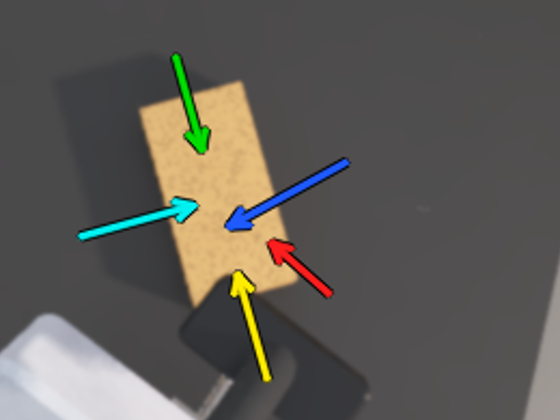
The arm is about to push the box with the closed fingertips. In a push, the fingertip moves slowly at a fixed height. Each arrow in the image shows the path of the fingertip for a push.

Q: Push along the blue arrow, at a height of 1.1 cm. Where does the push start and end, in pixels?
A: From (345, 162) to (230, 225)

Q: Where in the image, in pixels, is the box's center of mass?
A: (217, 197)

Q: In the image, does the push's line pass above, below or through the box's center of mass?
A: Below it

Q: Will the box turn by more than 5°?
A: Yes.
